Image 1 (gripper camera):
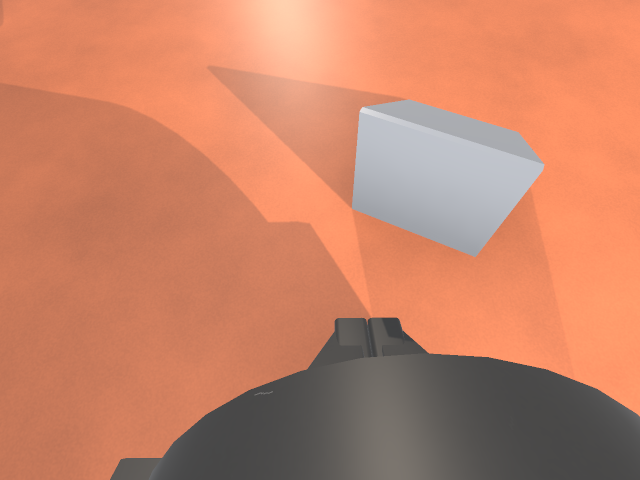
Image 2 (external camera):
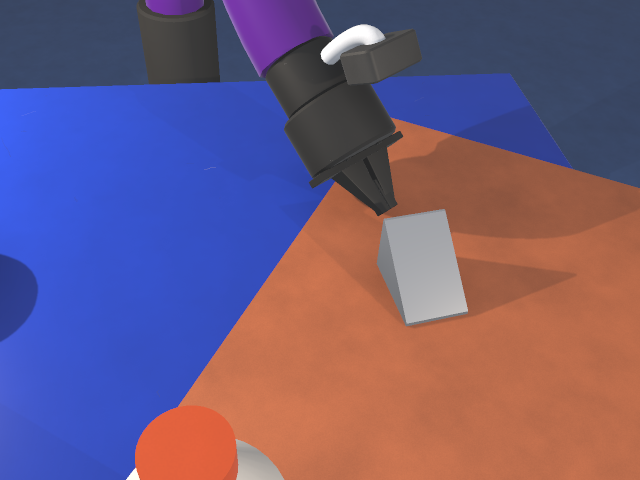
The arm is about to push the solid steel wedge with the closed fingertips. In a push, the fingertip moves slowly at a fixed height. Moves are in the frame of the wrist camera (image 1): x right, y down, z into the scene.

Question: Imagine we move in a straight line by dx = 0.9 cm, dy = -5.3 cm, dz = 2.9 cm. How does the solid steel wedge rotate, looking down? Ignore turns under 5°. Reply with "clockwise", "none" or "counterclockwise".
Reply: clockwise

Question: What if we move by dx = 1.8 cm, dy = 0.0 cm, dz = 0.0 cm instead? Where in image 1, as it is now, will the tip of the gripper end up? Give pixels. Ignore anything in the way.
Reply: [428, 331]
